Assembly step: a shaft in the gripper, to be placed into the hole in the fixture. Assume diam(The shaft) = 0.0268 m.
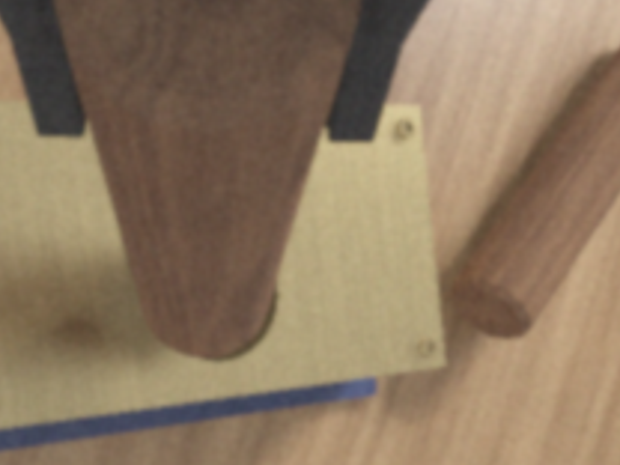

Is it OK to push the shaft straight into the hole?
No. Tilt the shaft's rear end 13° down in the image and 23° farther from the camera, pivoting on its tip. Move the shaft 10.2 mm farther from the camera. Then slide it straight in.
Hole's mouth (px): (216, 290)
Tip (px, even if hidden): (204, 296)
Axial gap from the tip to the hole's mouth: 13.5 mm
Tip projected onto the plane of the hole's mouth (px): (177, 303)
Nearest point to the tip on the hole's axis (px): (245, 282)
